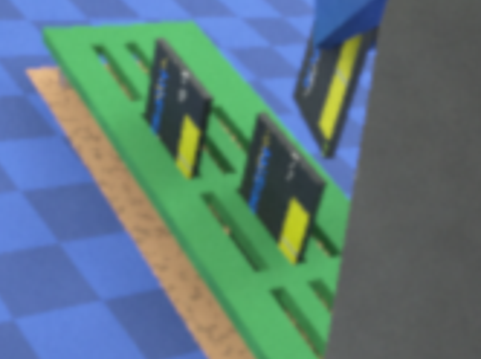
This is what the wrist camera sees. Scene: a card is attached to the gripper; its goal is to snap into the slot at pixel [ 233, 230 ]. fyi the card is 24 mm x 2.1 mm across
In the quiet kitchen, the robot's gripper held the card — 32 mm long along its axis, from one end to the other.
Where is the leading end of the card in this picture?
[311, 127]
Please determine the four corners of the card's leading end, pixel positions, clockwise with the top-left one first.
[291, 97], [301, 98], [333, 160], [322, 159]
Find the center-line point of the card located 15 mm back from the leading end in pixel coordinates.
[334, 52]
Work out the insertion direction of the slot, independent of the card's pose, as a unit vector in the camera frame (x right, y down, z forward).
[-0.22, 0.75, 0.62]
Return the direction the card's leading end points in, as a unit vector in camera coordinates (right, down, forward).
[-0.26, 0.81, 0.53]
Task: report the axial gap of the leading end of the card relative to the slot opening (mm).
25.9 mm
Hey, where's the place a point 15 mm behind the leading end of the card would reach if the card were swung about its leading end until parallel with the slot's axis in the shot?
[331, 55]
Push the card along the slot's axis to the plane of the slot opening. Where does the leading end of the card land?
[281, 235]
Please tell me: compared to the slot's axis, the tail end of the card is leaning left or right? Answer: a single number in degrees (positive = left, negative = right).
-1
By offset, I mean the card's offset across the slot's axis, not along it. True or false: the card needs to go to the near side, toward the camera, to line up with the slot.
True
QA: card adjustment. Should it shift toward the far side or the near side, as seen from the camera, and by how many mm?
Near side, 2.3 mm
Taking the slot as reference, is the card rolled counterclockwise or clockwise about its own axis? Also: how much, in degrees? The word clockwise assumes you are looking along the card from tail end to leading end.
clockwise, 18 degrees
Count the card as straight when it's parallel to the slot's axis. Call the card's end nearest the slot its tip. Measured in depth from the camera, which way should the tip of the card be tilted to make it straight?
Away from the camera
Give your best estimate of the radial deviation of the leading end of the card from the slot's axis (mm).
9.8 mm
